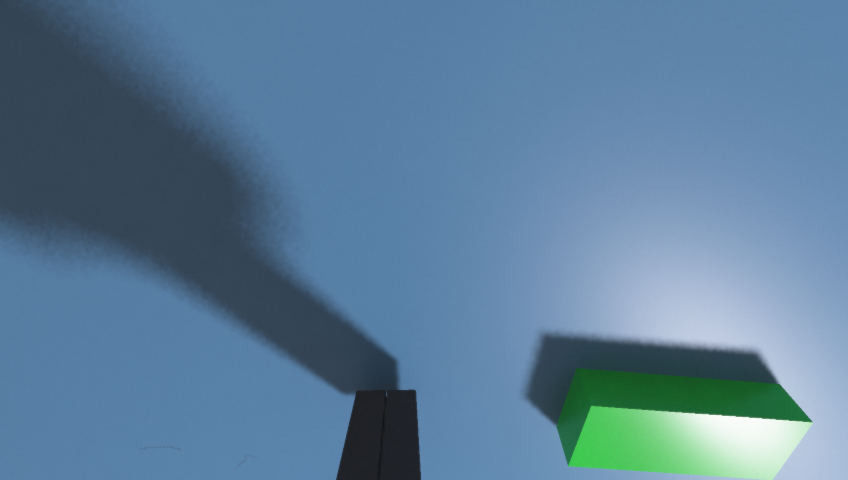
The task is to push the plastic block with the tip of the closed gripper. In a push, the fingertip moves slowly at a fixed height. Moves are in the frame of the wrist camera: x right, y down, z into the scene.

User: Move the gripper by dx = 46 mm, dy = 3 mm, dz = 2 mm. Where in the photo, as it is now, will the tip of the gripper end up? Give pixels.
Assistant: (583, 416)

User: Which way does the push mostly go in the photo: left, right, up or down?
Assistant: right

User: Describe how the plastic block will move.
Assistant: It slides along with almost no turn.

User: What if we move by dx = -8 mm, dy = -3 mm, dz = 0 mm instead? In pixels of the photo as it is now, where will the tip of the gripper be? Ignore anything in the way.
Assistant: (354, 396)
